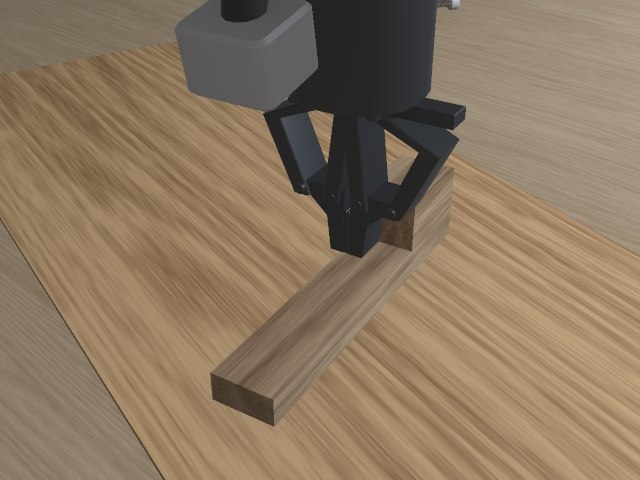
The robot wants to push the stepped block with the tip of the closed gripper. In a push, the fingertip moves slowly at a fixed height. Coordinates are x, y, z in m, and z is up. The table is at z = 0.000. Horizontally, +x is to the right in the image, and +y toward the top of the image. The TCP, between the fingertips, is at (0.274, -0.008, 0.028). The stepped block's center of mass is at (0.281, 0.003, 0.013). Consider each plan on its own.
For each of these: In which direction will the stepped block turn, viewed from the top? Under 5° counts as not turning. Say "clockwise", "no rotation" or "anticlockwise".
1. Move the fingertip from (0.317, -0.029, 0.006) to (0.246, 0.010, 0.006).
clockwise
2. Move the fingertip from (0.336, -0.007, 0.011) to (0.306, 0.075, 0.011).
anticlockwise
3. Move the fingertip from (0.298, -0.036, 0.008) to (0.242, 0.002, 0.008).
clockwise
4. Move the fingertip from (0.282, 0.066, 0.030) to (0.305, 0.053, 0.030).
clockwise
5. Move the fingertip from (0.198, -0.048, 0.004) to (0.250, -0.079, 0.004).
anticlockwise
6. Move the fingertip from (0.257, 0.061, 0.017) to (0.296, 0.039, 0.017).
clockwise
